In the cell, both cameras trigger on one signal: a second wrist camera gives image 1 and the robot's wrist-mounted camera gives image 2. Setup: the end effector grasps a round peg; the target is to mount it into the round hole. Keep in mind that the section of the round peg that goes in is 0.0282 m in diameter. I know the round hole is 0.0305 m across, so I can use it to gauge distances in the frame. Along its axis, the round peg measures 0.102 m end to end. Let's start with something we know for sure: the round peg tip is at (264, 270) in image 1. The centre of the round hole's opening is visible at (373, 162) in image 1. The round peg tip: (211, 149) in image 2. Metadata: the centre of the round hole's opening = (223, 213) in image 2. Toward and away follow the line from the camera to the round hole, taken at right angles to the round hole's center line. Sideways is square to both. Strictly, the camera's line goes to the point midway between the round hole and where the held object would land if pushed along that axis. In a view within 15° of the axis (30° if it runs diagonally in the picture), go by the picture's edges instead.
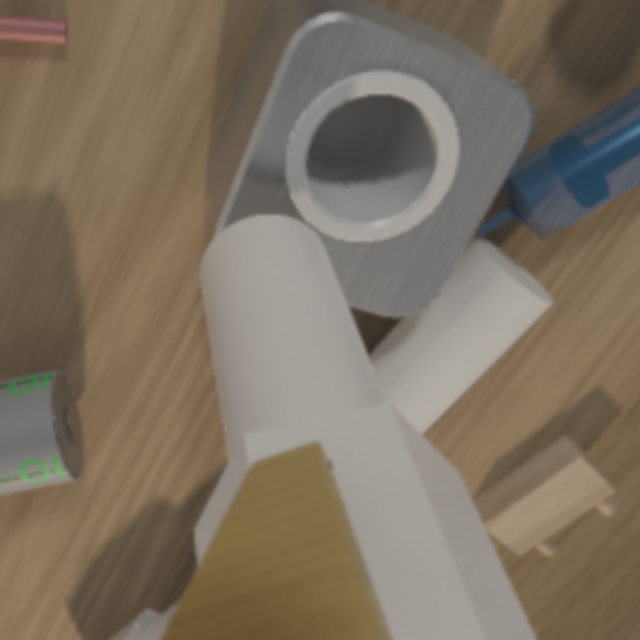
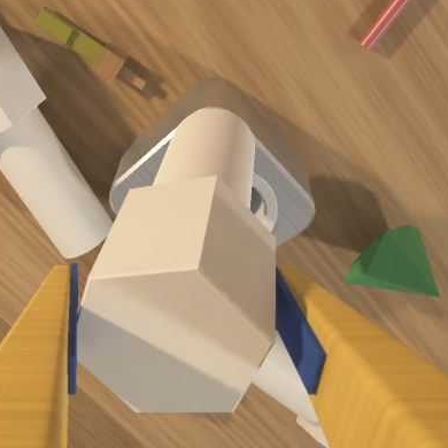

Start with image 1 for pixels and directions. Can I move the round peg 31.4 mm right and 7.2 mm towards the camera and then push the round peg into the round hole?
No. Swing the round peg's tail end 5 degrees towards the camera, pivoting on its leading end. Then make that move, and slide it straight in.
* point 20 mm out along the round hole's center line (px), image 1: (397, 200)
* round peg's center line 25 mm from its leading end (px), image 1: (283, 342)
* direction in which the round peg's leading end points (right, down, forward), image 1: [-0.17, -0.60, 0.78]
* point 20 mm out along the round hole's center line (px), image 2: (223, 240)
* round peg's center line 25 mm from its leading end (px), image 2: (204, 180)
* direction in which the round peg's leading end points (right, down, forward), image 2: [0.27, -0.55, 0.79]
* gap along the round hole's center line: 12.8 mm
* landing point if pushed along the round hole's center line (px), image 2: (212, 135)
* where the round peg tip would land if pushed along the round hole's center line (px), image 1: (257, 243)
